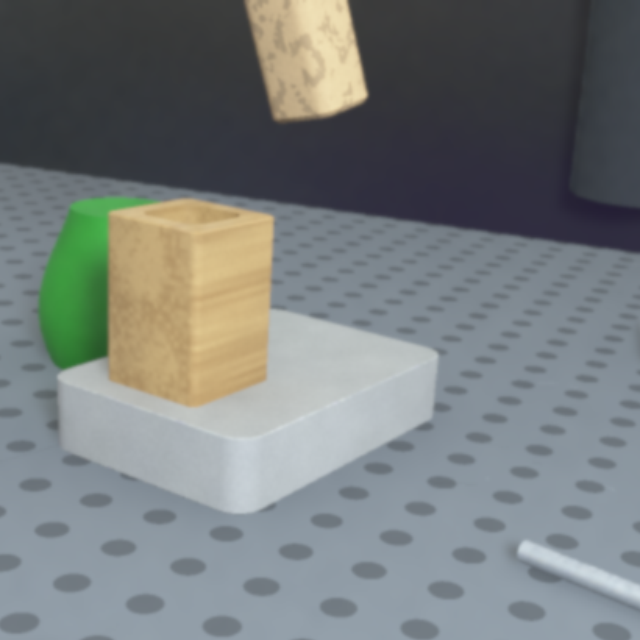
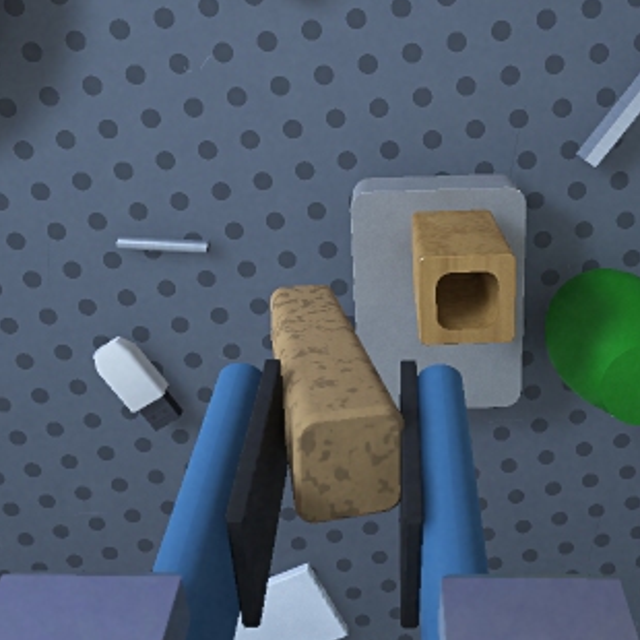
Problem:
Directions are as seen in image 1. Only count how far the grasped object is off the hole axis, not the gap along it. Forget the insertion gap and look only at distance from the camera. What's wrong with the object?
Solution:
Too close to the camera.

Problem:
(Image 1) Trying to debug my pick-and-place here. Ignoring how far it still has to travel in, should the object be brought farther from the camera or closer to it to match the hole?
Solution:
Farther

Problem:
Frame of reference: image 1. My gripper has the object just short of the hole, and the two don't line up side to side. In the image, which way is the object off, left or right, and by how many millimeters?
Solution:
Right, 26.1 mm

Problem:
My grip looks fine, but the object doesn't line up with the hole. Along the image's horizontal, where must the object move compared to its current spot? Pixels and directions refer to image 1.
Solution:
To the left of it.

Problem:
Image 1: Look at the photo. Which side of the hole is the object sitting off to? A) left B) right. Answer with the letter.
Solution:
B

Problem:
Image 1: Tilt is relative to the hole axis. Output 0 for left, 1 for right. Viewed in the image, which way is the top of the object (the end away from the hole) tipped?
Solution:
0

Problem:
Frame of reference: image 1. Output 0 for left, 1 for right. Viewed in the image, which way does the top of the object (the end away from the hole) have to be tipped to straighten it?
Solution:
1
